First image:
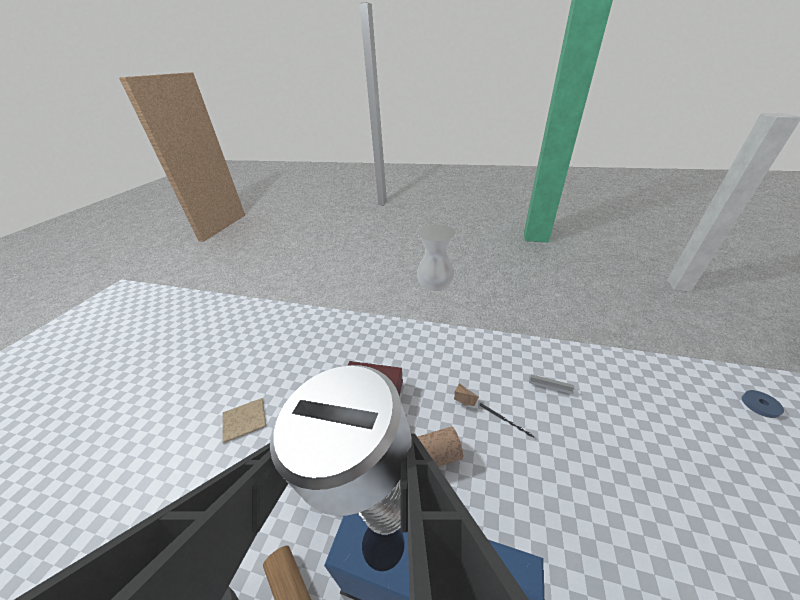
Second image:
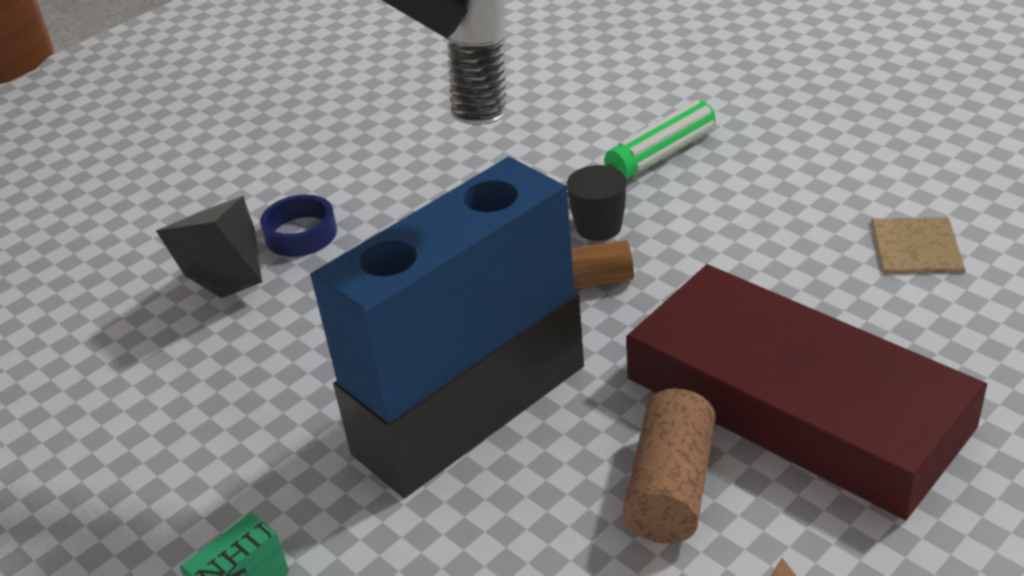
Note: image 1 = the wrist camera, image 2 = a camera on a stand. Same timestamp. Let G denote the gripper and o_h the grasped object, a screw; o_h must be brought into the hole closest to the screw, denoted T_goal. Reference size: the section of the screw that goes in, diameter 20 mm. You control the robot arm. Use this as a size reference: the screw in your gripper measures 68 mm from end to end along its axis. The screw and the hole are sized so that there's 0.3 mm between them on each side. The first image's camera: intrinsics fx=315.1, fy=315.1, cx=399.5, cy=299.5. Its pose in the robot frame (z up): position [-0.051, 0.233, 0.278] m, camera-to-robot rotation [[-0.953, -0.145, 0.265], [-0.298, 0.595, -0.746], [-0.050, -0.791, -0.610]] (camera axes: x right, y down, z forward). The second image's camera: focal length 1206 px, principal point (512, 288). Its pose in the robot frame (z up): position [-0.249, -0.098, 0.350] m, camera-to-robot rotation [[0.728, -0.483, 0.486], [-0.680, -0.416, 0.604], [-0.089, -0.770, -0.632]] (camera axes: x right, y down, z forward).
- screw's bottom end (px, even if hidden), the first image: (386, 506)
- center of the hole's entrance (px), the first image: (383, 543)
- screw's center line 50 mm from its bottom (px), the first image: (351, 445)
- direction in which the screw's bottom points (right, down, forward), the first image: [0.20, 0.78, 0.60]
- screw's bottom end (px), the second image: (478, 114)
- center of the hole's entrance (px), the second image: (490, 196)
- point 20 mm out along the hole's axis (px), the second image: (484, 150)
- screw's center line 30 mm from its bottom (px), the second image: (475, 31)
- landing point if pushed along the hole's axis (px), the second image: (489, 204)
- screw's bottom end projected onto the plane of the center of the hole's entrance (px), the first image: (392, 537)
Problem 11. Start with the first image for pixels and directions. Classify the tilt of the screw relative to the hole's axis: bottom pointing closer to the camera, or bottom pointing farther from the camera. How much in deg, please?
closer, 3°
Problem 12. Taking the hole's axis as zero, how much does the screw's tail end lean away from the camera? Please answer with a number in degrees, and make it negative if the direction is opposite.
+3
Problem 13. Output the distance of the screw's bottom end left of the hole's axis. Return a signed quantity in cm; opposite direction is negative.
-0.51
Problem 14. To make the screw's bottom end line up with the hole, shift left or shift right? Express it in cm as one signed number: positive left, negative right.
+0.51
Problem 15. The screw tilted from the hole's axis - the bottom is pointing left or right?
right
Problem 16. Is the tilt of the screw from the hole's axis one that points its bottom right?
yes
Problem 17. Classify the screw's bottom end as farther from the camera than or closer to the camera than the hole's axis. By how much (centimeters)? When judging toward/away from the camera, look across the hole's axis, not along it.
farther, 0.08 cm
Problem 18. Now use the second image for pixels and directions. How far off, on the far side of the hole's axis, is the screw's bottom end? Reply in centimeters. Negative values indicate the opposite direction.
-0.51
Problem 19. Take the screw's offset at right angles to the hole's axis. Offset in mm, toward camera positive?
5.1 mm
